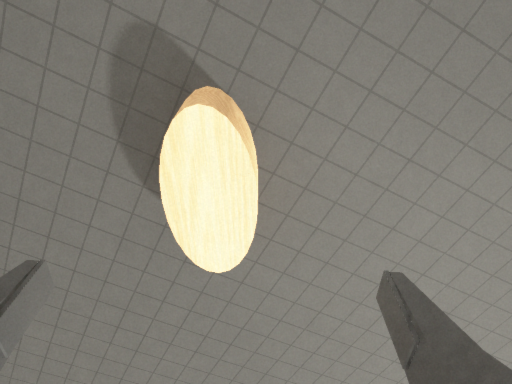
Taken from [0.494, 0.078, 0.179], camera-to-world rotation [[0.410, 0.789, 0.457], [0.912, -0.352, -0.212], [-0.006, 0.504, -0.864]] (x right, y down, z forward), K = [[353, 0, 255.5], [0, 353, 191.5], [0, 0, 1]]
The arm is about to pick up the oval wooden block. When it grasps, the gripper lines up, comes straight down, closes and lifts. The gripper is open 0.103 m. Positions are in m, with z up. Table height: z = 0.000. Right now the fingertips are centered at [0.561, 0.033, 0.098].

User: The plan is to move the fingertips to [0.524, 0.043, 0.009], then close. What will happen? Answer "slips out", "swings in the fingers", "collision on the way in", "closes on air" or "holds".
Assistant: slips out

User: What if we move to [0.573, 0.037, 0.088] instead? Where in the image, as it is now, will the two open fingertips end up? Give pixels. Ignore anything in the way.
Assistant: [94, 273] and [387, 282]

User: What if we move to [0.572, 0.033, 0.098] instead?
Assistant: [73, 295] and [387, 305]

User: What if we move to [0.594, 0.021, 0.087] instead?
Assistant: [97, 319] and [361, 327]
